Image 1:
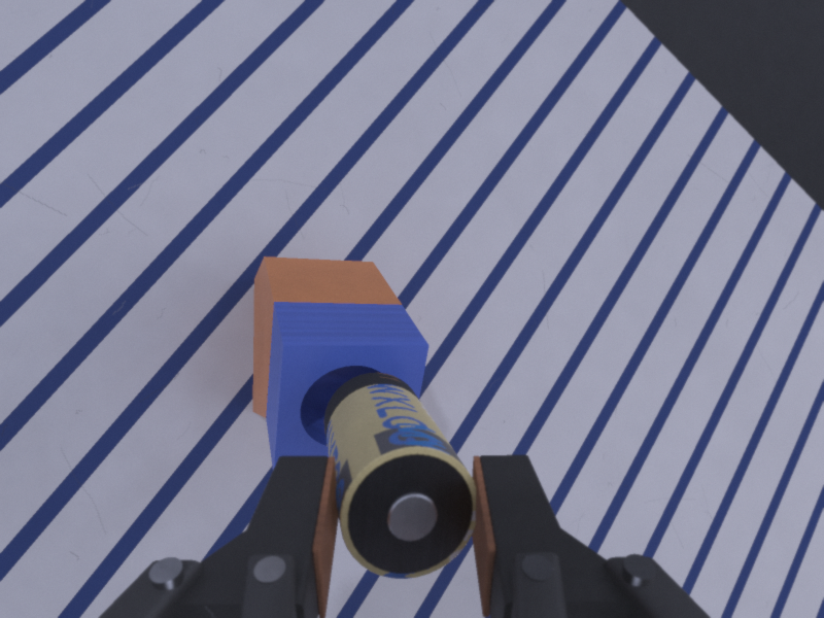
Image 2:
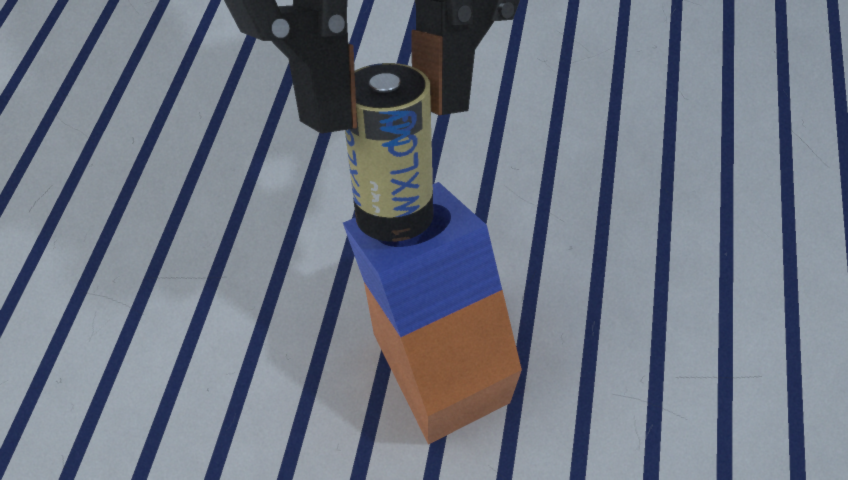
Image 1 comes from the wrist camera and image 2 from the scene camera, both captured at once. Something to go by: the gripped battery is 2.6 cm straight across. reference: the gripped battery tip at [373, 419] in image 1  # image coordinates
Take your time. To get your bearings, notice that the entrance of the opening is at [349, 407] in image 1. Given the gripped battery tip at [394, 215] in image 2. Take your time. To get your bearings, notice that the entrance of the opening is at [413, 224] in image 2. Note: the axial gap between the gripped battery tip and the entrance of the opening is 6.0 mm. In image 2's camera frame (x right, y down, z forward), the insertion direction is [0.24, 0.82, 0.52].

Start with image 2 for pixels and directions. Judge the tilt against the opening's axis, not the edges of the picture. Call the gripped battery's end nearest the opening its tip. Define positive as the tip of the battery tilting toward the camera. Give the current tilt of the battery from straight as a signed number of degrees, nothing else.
-13

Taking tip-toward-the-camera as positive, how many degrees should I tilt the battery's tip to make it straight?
13 degrees
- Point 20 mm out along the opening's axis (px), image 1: [365, 454]
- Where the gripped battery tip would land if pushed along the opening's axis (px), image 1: [368, 406]
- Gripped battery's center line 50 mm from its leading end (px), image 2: [384, 85]

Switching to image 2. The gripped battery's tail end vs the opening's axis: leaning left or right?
Right

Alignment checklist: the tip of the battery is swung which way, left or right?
left
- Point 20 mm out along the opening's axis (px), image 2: [397, 173]

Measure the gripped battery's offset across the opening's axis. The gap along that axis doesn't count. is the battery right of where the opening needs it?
no

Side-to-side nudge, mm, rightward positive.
5.1 mm

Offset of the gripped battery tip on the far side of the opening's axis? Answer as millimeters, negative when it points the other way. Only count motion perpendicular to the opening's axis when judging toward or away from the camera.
-1.3

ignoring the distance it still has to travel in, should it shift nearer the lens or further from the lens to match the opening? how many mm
further from the lens, 1.3 mm
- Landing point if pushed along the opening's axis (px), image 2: [399, 230]
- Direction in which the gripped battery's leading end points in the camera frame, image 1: [-0.20, -0.17, 0.97]
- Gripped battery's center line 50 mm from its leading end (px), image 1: [411, 515]

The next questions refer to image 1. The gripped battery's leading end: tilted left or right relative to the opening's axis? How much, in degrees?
0°

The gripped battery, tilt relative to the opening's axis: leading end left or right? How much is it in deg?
0°

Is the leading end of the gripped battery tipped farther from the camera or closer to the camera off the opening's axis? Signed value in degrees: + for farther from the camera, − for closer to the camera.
16

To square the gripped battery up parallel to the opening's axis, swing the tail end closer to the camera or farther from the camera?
Farther
